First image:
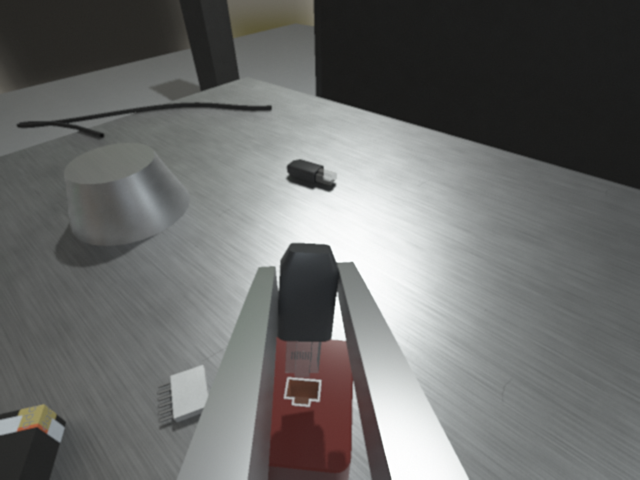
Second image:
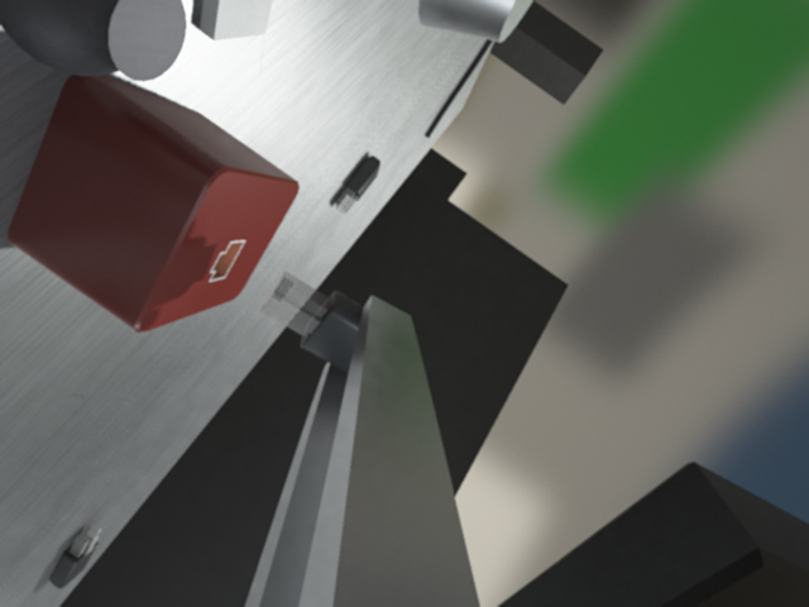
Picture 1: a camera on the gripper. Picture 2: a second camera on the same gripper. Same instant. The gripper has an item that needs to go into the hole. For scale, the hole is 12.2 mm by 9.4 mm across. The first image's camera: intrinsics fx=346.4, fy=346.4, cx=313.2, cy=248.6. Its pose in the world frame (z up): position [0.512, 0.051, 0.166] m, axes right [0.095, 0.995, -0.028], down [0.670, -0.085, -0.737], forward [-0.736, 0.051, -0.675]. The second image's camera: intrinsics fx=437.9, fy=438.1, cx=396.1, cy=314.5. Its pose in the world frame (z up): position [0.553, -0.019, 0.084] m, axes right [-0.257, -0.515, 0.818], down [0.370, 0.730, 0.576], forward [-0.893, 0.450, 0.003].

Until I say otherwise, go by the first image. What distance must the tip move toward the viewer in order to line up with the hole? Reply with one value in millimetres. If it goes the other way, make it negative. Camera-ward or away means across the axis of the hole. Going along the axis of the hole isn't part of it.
1.1

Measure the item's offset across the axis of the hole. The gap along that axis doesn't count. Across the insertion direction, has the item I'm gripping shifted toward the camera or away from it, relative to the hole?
It has shifted away from the camera.

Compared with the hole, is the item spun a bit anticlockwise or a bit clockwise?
anticlockwise

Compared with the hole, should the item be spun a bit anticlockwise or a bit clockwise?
clockwise

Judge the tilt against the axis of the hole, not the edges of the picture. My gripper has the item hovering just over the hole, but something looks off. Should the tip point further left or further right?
Further right.

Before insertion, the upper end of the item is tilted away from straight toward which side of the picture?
Right

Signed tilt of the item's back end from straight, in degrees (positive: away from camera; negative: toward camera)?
+20°

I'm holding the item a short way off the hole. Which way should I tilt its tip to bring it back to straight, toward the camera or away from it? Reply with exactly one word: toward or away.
away

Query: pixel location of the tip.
(301, 366)

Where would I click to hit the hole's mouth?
(302, 389)

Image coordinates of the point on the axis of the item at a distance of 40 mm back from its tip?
(309, 265)

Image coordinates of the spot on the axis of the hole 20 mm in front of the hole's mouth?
(300, 362)

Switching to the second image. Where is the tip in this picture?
(272, 290)

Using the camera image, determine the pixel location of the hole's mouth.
(227, 260)

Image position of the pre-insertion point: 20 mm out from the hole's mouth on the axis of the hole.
(286, 301)

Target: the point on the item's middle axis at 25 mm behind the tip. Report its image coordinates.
(345, 334)

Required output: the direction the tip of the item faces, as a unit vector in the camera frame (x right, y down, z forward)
[-0.78, -0.51, -0.36]

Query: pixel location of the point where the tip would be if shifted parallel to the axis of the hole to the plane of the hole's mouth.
(229, 260)

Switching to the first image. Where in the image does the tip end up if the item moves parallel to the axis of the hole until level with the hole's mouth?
(303, 386)
